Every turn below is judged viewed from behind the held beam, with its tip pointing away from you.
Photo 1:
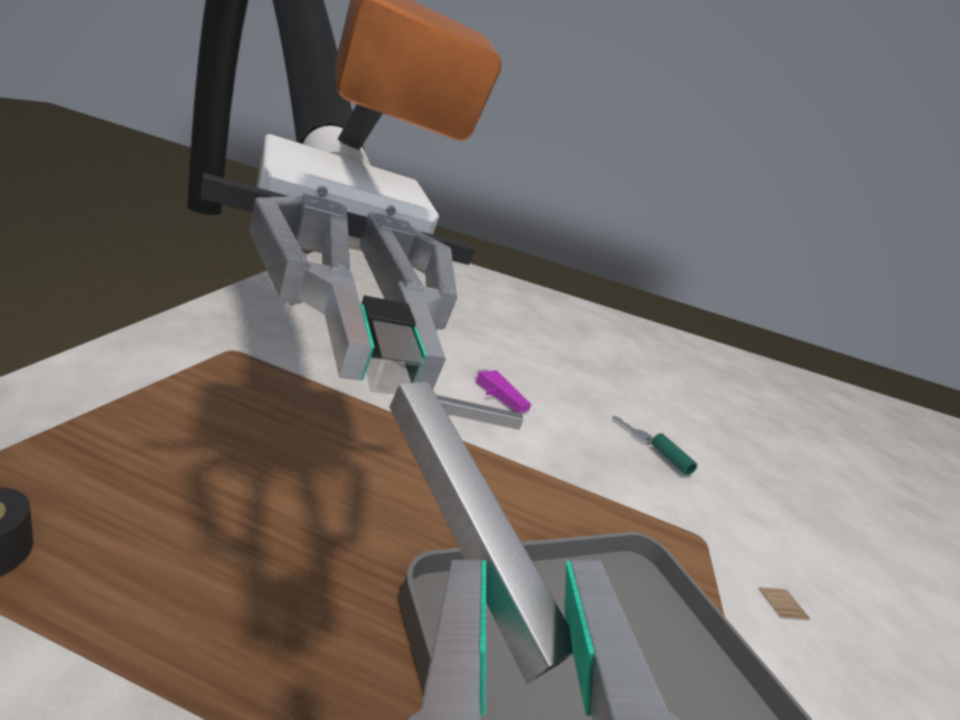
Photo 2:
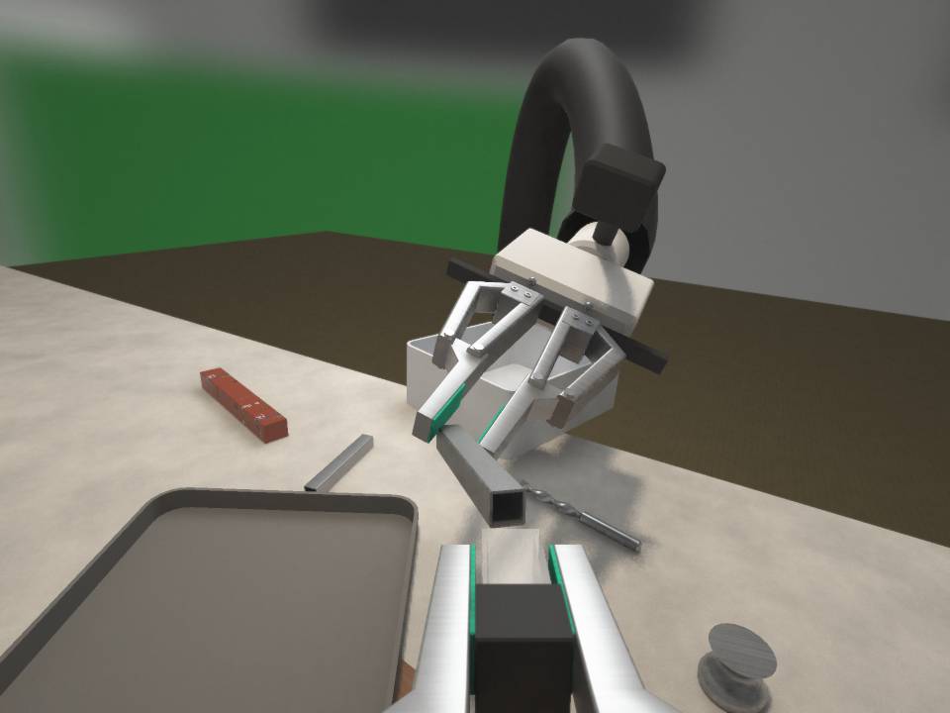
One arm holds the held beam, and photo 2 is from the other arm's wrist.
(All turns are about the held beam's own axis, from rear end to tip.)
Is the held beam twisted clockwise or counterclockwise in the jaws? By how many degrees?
clockwise, 27°
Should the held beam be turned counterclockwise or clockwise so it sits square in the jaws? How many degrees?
counterclockwise, 27°
